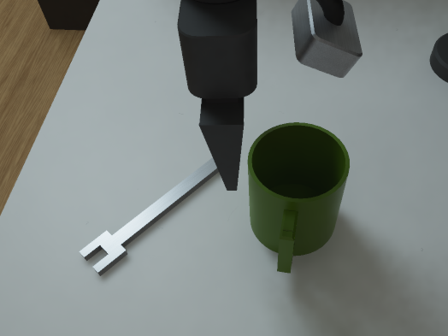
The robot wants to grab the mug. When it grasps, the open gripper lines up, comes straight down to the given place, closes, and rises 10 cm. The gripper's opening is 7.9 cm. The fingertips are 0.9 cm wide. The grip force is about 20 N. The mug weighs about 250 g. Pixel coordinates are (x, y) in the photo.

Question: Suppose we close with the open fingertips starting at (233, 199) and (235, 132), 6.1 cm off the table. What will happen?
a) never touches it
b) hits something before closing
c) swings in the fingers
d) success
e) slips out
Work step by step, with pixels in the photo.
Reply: Way in: clear.
Between the pads: nothing. They close 0.9 cm to the side of it.
Answer: a
